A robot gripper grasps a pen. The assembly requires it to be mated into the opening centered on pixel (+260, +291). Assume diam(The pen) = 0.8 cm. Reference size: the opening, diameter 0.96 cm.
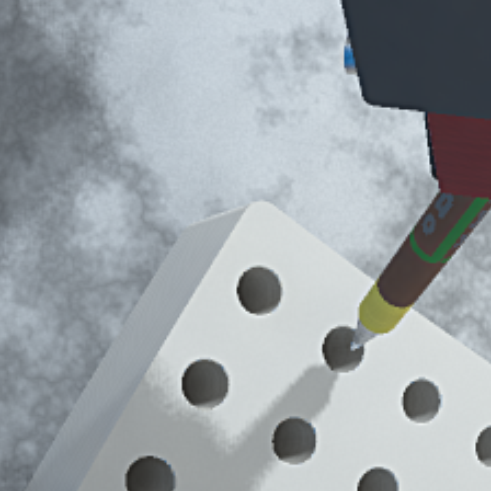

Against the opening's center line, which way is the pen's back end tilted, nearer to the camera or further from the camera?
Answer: nearer

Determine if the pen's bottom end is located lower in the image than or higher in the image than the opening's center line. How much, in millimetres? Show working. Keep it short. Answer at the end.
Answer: Leading end at (352, 348), opening at (260, 291)
Gap along the axis ≈ 2.2 mm
Pushed straight in, it lands at (347, 348)
Its miss has a component of 60.8 px toward the bottom of the picture
Scale that way ≈ 4.94 px/mm
Offset = 60.8 / 4.94 = 12.3 mm
Answer: 12.3 mm lower

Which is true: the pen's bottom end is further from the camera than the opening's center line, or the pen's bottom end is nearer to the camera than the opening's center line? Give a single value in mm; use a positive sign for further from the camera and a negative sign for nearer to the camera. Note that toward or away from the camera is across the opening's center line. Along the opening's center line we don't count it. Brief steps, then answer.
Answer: Leading end at (352, 348), opening at (260, 291)
Gap along the axis ≈ 2.2 mm
Pushed straight in, it lands at (347, 348)
Its miss has a component of 83.8 px further from the camera
Scale that way ≈ 4.48 px/mm
Offset = 83.8 / 4.48 = 18.7 mm
Answer: 18.7

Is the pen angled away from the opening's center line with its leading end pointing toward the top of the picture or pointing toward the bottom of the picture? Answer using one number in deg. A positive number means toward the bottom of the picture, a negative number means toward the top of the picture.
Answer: 23

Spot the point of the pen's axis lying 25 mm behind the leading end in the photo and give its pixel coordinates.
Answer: (391, 296)

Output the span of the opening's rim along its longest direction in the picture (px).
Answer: 49

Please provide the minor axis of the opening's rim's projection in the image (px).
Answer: 44

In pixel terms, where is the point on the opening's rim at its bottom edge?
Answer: (261, 315)

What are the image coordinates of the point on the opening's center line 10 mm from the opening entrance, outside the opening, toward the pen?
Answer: (279, 288)
